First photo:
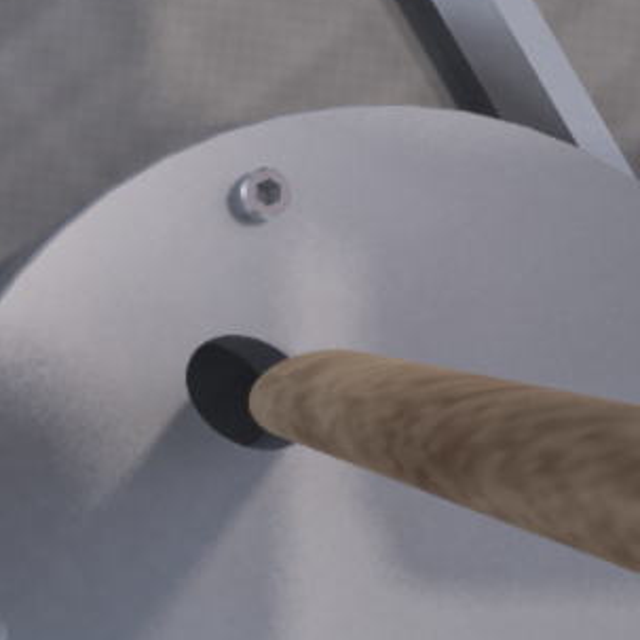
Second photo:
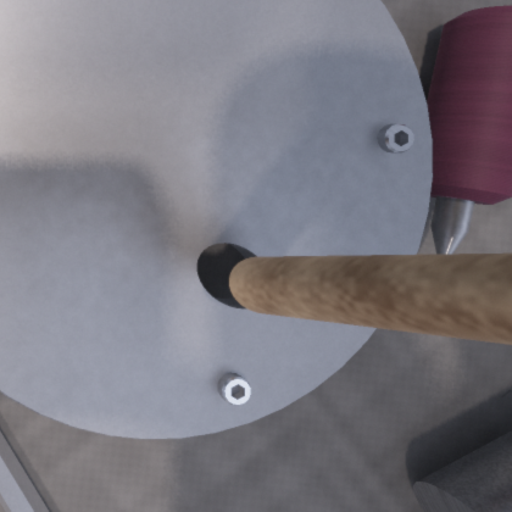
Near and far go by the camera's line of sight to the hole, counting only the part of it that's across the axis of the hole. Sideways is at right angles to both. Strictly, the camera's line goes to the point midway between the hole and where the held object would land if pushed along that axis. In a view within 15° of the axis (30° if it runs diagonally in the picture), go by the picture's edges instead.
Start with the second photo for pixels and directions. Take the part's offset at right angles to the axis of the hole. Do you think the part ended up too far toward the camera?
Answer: Yes
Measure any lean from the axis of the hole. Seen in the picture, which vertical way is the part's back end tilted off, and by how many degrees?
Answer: Up, 18°
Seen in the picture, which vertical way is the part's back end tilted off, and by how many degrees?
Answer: Up, 18°
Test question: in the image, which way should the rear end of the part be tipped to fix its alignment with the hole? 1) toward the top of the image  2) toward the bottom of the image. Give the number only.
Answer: 2
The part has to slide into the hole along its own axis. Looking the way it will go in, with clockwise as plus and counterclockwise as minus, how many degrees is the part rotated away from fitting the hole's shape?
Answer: -33°
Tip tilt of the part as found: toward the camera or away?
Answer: As found, the tip is tilted 3° toward the camera.
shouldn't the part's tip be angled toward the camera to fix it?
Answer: no
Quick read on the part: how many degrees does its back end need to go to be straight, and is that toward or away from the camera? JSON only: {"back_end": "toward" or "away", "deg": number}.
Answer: {"back_end": "toward", "deg": 3}
